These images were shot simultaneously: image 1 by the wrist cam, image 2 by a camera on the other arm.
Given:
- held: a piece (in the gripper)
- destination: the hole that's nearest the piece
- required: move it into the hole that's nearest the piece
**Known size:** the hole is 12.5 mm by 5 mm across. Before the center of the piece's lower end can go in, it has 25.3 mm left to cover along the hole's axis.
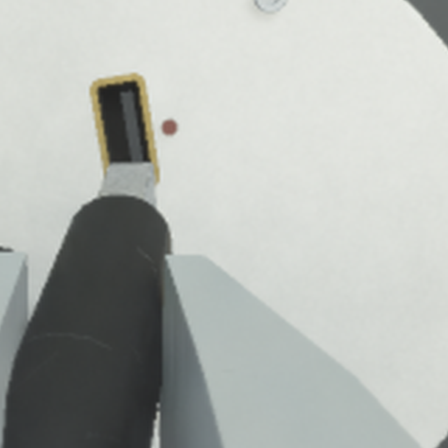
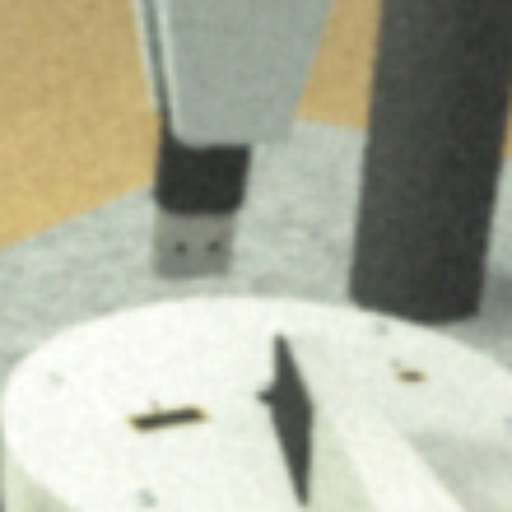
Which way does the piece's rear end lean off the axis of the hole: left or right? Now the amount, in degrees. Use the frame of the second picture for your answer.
right, 4 deg
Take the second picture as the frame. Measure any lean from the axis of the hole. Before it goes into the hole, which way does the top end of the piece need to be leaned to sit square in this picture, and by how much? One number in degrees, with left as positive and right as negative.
4°
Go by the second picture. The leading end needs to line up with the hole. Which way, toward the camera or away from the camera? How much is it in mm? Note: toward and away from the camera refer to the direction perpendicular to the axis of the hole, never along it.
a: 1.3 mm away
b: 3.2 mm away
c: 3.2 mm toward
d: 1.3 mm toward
d
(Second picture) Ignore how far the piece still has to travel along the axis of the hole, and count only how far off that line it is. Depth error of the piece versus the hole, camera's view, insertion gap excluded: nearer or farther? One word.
farther
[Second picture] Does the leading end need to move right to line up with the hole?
no
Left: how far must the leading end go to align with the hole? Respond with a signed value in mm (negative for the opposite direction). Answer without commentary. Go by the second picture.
+2.0
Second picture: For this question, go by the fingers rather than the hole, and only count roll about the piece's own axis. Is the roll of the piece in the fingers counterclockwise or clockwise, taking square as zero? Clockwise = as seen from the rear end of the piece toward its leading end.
counterclockwise
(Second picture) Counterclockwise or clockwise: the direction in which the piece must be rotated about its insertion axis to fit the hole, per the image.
counterclockwise
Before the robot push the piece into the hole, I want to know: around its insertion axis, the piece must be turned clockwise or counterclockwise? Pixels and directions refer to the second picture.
Counterclockwise
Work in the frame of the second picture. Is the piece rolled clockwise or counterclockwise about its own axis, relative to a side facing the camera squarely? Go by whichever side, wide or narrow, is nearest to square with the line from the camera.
counterclockwise
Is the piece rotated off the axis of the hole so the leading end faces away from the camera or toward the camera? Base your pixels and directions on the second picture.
away
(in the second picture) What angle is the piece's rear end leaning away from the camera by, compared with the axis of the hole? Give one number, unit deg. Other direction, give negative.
-6
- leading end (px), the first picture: [135, 220]
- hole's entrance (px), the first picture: [125, 134]
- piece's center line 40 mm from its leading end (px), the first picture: [77, 427]
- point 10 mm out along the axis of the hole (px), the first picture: [126, 156]
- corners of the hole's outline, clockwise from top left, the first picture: [95, 86], [138, 79], [154, 180], [113, 187]
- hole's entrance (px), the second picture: [168, 418]
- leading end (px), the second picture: [188, 272]
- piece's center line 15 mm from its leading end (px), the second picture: [200, 185]
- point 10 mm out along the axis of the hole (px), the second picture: [170, 363]
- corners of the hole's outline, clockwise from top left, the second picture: [127, 418], [196, 406], [209, 419], [139, 432]
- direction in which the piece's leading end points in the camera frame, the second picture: [-0.08, 0.86, 0.51]
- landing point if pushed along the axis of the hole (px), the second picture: [180, 415]
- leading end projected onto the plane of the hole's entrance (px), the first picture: [130, 153]
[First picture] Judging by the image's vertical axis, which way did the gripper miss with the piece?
Down
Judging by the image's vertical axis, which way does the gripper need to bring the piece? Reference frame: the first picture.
Up
